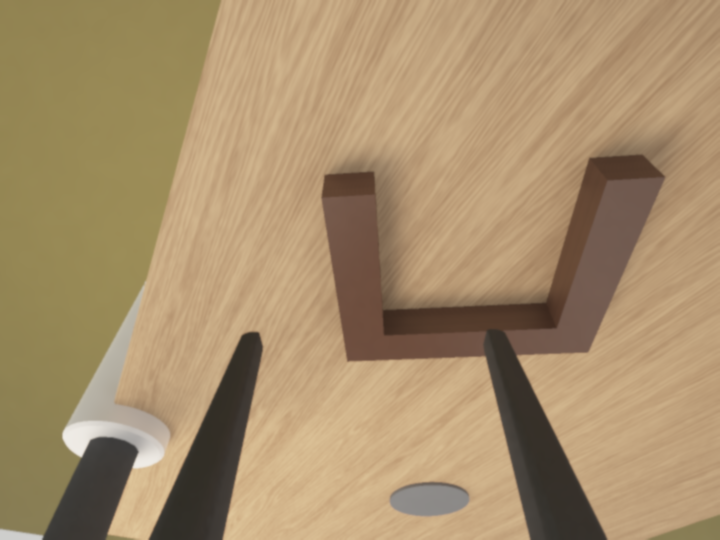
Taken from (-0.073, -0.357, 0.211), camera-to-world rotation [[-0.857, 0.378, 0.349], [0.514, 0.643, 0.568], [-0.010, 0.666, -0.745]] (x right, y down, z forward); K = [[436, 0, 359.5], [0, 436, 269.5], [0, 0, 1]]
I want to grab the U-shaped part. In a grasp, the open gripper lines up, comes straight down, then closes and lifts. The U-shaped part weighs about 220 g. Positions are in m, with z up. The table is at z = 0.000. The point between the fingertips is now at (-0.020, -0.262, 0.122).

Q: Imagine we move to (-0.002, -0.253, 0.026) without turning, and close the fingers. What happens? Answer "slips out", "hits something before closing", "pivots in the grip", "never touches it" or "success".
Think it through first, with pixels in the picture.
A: Open fingertips: (279, 211) and (419, 209)
Their height above the table: 0.026 m
Way in: clear.
Between the pads: nothing. They close 0.002 m short of it.
Answer: never touches it
